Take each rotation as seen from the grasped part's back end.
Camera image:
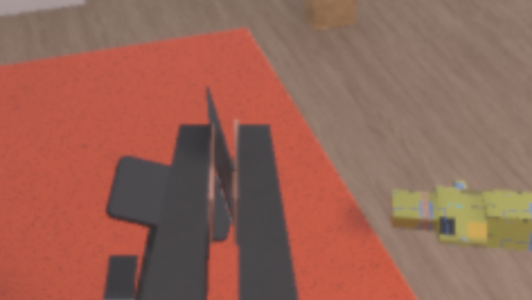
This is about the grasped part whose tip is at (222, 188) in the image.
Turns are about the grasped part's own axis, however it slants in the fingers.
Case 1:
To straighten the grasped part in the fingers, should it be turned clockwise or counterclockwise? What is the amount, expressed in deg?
18 degrees clockwise
